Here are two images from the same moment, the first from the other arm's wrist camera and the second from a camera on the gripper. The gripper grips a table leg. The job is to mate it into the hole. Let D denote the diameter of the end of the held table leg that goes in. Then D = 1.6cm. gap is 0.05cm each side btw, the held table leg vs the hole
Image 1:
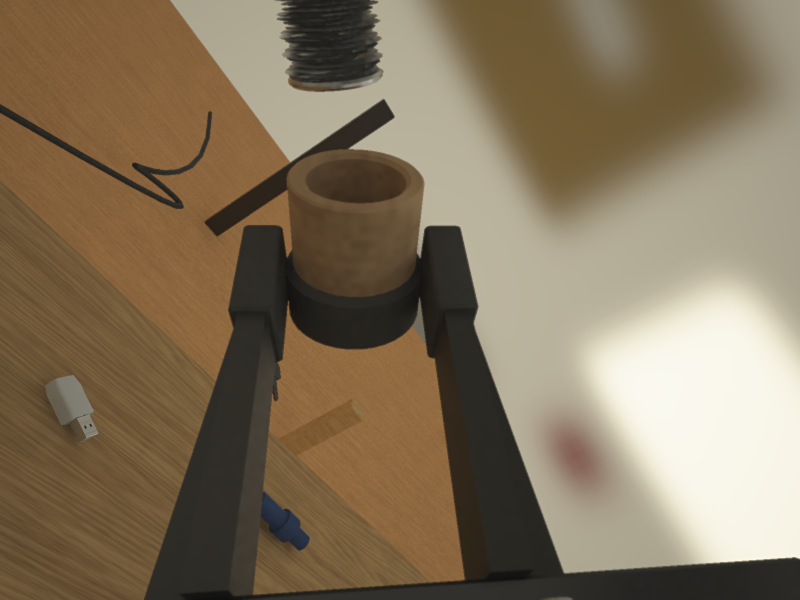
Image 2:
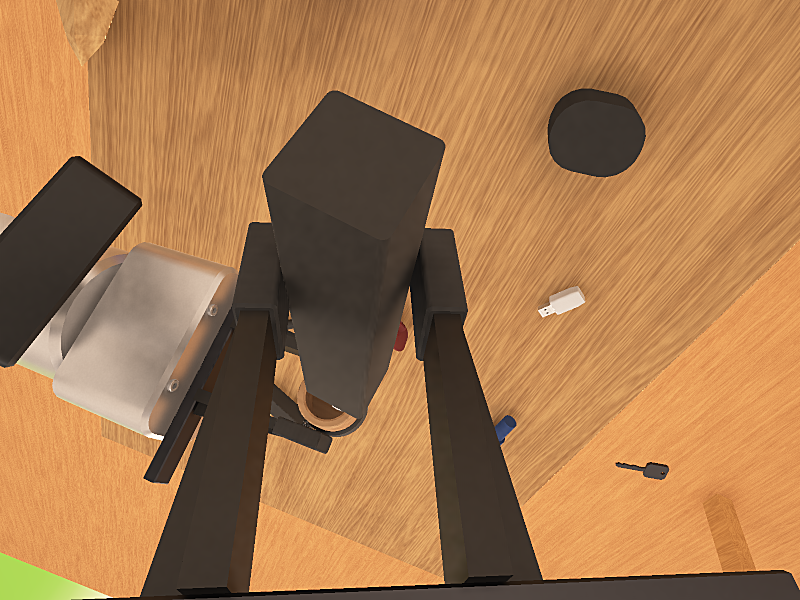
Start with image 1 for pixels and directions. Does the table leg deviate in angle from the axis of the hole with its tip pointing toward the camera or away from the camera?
toward
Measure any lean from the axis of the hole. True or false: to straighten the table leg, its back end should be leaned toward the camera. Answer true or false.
true
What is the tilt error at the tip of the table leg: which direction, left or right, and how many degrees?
Right, 7°
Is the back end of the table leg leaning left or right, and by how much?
Left, 7°
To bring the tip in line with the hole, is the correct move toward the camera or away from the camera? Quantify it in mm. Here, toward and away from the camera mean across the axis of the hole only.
toward, 8.0 mm
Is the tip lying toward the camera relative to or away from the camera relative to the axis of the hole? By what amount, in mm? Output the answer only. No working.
away, 8.0 mm
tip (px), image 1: (336, 80)
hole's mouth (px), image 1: (356, 176)
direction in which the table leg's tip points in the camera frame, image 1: [0.06, 0.81, 0.58]
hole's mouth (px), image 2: (327, 396)
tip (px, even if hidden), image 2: (347, 389)
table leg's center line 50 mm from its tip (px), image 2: (349, 343)
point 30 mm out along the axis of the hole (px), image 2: (313, 382)
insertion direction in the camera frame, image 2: [0.01, 0.32, 0.95]
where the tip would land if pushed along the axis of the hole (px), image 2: (351, 395)
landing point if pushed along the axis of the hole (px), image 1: (336, 155)
